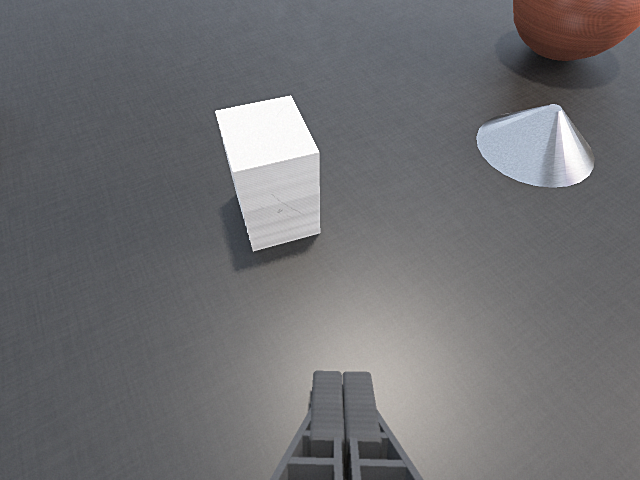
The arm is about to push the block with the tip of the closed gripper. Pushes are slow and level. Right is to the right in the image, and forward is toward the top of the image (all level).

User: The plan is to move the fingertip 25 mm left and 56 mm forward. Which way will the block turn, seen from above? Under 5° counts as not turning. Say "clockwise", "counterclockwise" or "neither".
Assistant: clockwise

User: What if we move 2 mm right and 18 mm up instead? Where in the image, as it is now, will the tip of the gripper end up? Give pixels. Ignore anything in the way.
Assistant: (353, 366)

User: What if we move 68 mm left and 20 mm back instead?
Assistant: (58, 473)

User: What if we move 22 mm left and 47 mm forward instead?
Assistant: (270, 246)

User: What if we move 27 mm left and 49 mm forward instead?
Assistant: (259, 240)
